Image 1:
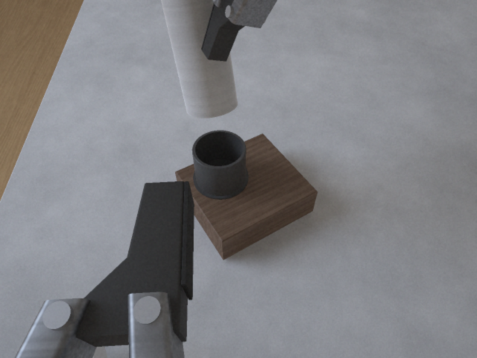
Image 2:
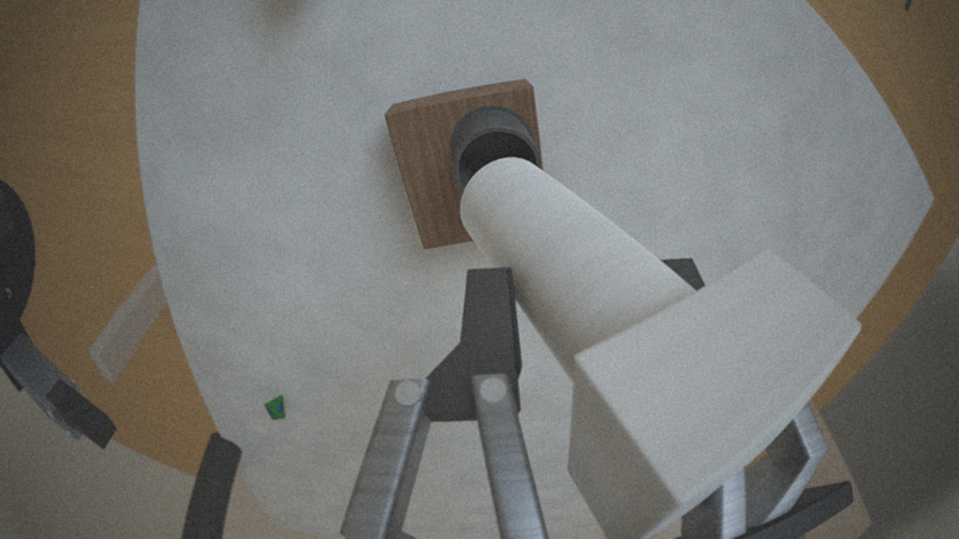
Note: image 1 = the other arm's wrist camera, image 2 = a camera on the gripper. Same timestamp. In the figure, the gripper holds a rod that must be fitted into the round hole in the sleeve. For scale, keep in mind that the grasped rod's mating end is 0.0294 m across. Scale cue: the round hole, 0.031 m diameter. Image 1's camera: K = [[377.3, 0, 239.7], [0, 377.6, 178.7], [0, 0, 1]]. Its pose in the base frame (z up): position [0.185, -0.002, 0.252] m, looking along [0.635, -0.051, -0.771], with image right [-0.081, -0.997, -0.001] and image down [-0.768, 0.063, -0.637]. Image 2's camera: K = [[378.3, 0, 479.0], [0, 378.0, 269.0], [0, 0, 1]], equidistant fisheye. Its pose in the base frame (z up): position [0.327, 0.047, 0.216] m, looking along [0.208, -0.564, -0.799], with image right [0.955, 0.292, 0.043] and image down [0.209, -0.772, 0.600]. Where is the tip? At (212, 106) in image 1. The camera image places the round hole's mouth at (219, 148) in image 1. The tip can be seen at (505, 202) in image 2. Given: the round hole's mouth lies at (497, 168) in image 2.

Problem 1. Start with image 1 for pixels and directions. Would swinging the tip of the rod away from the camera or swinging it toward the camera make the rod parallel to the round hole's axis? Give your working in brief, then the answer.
If it were straight, the rod would be seen about 51° from end-on
It's seen about 68° from end-on
Its rear end leans 68 - 51 = 17° away from the camera, so its tip points toward the camera
Answer: Away
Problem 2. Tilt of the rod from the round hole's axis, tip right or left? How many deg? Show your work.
Tip at (212, 106)
50 mm back along its center line: (194, 13)
If it were straight, that would be at (206, 22)
The difference has a component of 11.3 px left
At about 2.08 px/mm, that's 11.3 / 2.08 = 5.4 mm
Its rear end leans asin(5.4 / 50) = 6° that way, so its tip points right
Answer: Right, 6°
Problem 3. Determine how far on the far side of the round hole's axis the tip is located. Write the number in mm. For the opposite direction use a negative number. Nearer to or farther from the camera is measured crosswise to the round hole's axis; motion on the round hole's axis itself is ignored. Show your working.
Image 1: tip at (212, 106), round hole at (219, 148)
Image 2: tip at (505, 202), round hole at (497, 168)
Let g be the gap along the axis, d the offset away from image 1's camera, and s the offset to the right in image 1
s ≈ -2.4 mm
In image 1 it looks 23.7 mm out along the axis: 0.7 g + 0.72 d + 0.01 s = 23.7
In image 2 it looks -0.1 mm across the axis (right is positive): 0.87 d - 0.5 s = -0.1
Solving: g = 35.4 mm, d = -1.5 mm
Answer: -1.5
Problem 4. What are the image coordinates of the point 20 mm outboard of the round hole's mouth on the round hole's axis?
(217, 125)
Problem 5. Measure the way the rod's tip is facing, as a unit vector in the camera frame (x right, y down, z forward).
[0.13, 0.82, 0.55]
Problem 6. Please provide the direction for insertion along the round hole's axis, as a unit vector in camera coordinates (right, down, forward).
[0.00, 0.64, 0.77]
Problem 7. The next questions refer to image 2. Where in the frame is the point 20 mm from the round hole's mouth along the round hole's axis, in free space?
(502, 190)
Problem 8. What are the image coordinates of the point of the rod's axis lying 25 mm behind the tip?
(544, 242)
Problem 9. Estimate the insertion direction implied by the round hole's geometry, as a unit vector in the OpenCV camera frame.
[-0.04, -0.60, 0.80]
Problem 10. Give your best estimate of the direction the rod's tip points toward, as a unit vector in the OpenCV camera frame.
[-0.35, -0.55, 0.76]
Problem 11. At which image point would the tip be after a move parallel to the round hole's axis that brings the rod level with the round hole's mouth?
(496, 162)
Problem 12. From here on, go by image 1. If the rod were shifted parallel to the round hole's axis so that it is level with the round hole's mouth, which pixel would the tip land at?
(215, 150)
